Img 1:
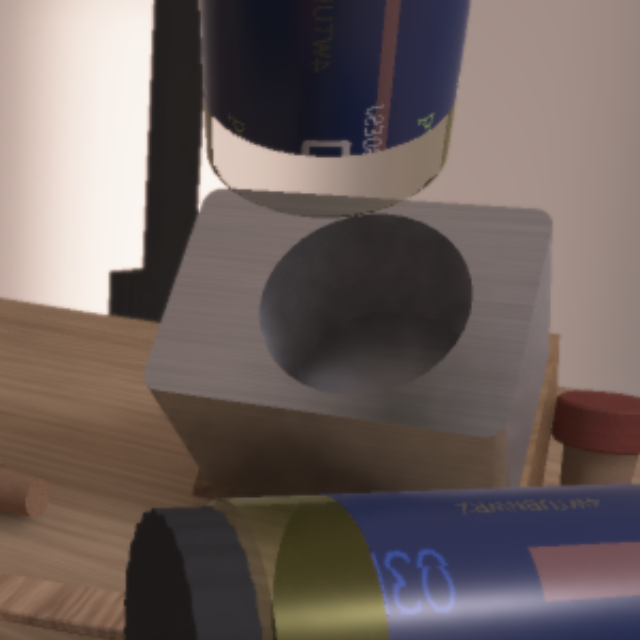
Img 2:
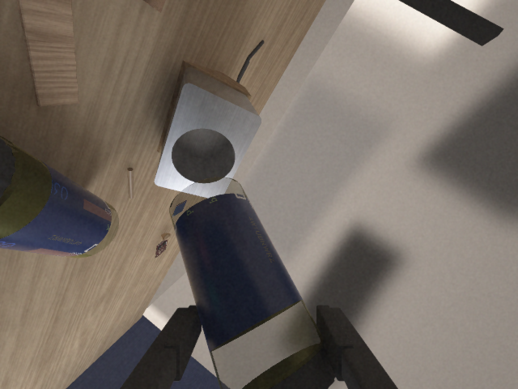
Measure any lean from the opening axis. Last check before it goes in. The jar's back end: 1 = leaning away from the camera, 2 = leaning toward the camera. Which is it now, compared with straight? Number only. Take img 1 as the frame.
1

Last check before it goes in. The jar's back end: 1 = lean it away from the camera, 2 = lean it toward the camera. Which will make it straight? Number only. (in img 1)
2

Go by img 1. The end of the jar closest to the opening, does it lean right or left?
It leans left.
